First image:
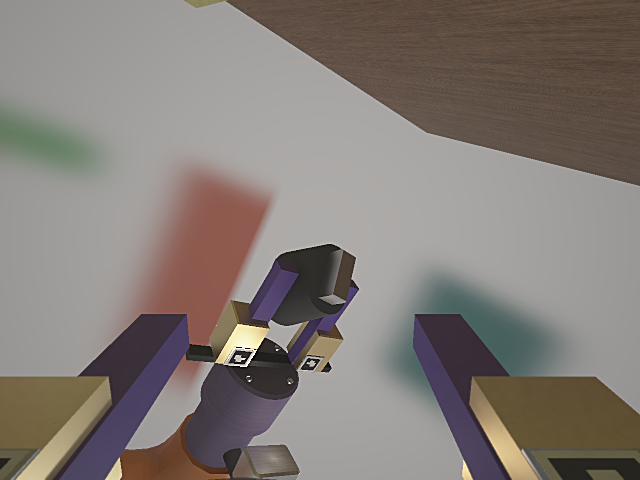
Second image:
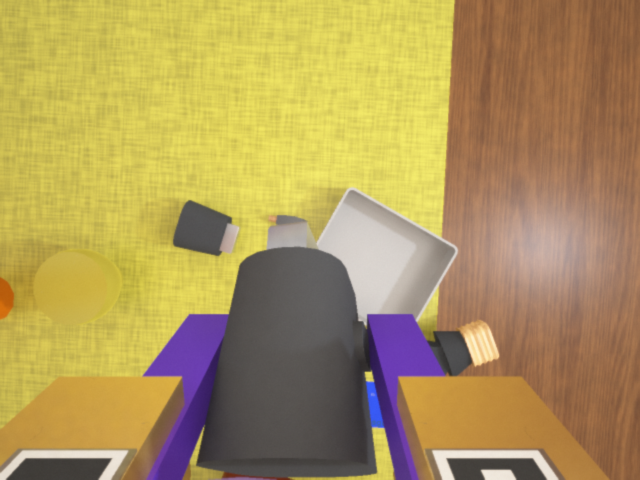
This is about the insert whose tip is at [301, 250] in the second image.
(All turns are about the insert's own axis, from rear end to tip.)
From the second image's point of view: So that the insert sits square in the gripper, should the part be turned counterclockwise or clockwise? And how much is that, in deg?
Clockwise, 13°
